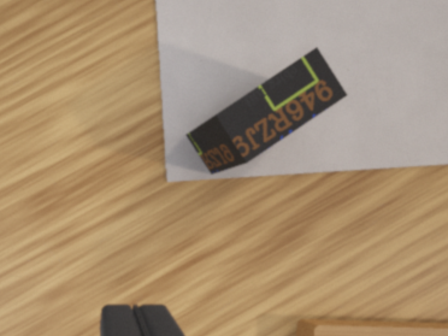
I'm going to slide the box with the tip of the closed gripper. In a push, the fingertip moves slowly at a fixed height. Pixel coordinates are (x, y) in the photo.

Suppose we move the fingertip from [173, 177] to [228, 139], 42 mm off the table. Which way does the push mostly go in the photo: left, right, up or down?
right

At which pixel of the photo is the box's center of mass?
[259, 116]

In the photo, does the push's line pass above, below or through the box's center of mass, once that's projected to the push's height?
Through it

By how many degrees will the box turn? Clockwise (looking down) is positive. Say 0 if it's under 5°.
0
